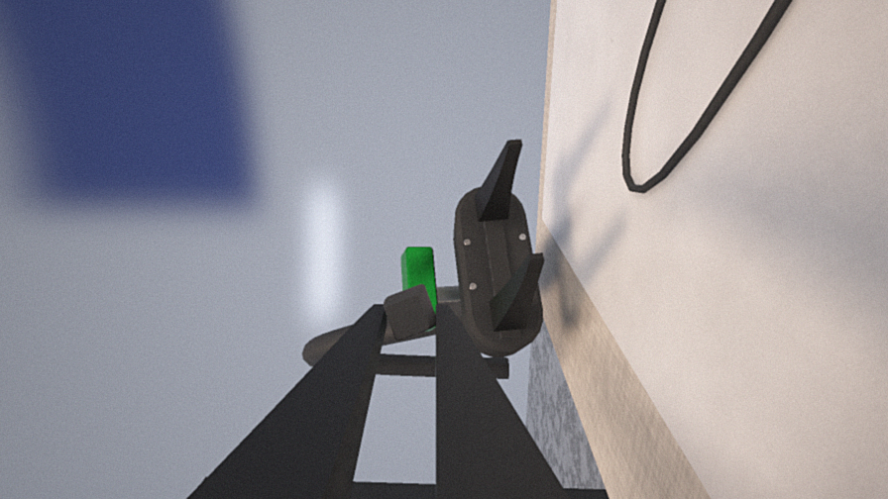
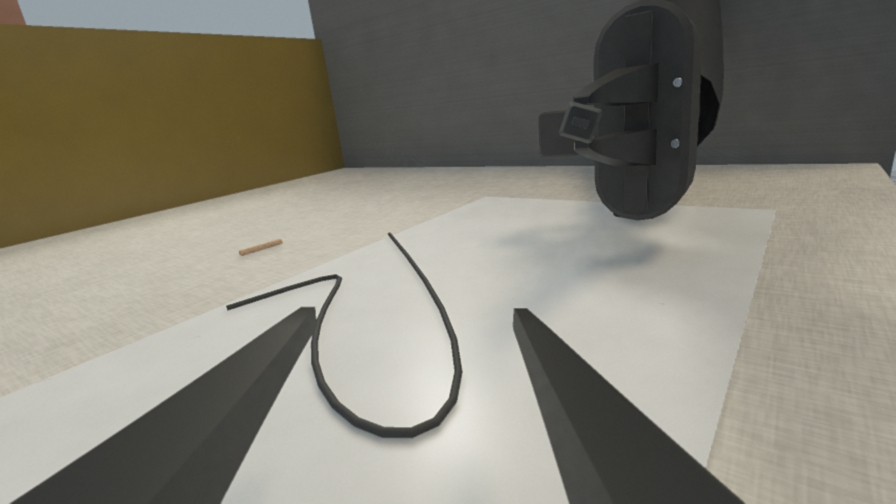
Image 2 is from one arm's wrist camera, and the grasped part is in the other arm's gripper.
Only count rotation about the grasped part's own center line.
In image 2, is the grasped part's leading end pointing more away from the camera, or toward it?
toward
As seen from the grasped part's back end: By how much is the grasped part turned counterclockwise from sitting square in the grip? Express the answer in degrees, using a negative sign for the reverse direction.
21
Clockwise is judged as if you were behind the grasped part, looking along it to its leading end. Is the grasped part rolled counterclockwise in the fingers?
yes
